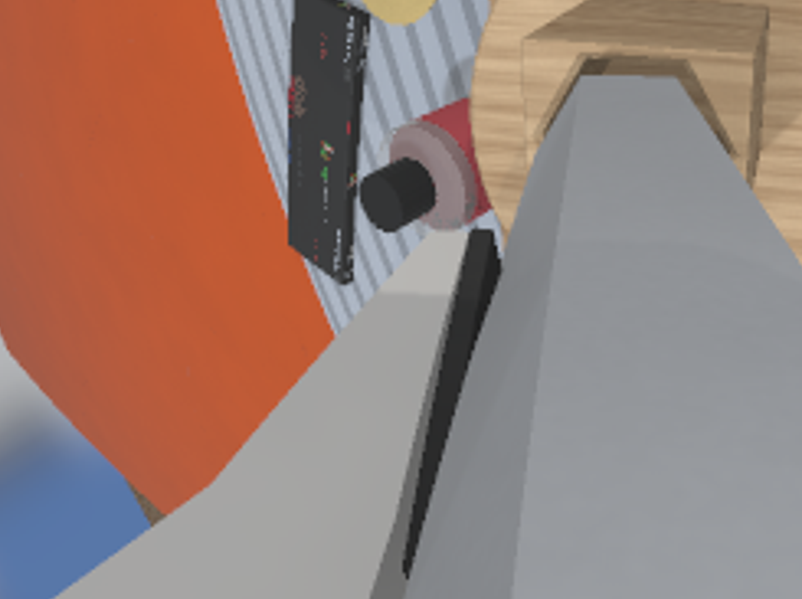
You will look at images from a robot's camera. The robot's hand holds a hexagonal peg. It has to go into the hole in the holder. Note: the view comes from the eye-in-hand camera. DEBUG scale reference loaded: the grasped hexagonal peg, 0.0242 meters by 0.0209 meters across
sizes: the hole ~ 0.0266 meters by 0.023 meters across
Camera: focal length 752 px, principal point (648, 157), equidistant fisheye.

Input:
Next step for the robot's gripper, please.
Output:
Tilt the hexagonal peg's rear end 16 degrees left and 7 degrees down in the image, pivoting on its leading end. Then slide it straight in.
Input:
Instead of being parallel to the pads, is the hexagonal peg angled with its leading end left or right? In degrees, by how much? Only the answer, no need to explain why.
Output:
left, 5 degrees
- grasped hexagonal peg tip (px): (627, 154)
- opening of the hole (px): (631, 145)
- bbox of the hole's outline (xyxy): [544, 60, 723, 225]
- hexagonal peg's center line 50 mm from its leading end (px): (654, 336)
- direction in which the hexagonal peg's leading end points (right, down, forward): [-0.06, -0.25, 0.97]
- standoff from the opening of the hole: 3.4 mm
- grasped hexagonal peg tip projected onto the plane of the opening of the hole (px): (633, 145)
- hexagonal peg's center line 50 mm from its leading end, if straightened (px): (470, 397)
